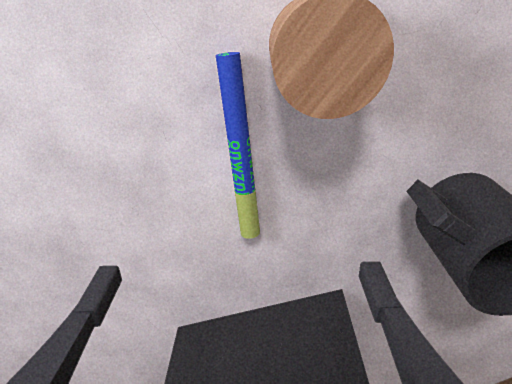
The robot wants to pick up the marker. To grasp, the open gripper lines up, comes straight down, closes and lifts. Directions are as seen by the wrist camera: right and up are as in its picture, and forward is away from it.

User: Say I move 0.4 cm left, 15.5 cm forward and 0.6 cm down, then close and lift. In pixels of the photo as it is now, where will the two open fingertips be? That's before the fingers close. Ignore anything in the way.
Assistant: [184, 239] and [303, 237]

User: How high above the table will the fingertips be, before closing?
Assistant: 0.5 cm

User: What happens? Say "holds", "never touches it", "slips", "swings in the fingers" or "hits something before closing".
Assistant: never touches it

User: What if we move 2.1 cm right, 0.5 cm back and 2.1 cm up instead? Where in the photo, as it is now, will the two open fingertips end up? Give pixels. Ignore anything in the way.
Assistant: [169, 225] and [415, 220]

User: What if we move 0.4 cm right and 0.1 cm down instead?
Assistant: [130, 275] and [368, 271]

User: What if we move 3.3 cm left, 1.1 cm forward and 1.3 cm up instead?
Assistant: [56, 238] and [278, 234]

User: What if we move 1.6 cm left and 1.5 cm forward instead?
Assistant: [99, 265] and [315, 262]

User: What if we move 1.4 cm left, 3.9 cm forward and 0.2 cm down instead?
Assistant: [122, 260] and [312, 257]

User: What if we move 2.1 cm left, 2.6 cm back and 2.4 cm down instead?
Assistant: [35, 356] and [320, 353]

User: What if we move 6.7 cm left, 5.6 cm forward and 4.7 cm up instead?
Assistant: [39, 168] and [213, 165]

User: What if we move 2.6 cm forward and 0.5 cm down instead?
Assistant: [140, 271] and [344, 268]
